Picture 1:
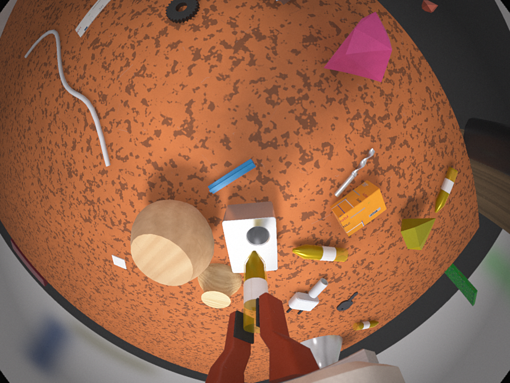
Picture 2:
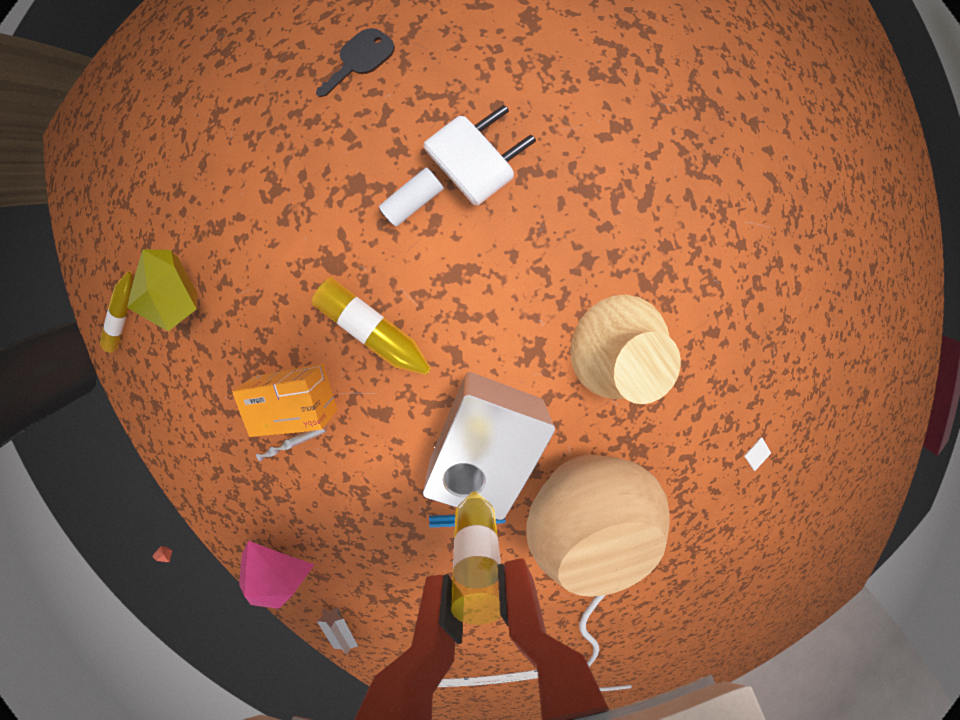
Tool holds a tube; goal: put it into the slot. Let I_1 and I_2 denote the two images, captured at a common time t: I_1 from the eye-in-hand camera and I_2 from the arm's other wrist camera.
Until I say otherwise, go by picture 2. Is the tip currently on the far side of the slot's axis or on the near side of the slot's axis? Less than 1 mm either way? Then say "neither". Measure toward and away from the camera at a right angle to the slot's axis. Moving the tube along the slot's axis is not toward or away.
near side
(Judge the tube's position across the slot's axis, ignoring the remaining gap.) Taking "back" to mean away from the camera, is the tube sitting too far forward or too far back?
too far forward
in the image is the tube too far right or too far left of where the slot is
too far right
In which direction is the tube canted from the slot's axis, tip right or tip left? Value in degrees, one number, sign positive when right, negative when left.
-1
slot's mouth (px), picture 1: (258, 236)
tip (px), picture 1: (254, 251)
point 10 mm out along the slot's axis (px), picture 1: (258, 243)
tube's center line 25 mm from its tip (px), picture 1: (255, 275)
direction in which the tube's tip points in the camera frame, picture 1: [-0.03, -0.46, 0.89]
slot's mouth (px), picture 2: (464, 480)
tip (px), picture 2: (474, 495)
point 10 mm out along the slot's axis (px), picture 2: (463, 493)
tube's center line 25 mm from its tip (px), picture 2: (475, 529)
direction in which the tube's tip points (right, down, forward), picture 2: [-0.03, -0.20, 0.98]
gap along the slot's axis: 14.1 mm
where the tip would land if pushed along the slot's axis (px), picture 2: (474, 476)
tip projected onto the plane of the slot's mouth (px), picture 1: (254, 240)
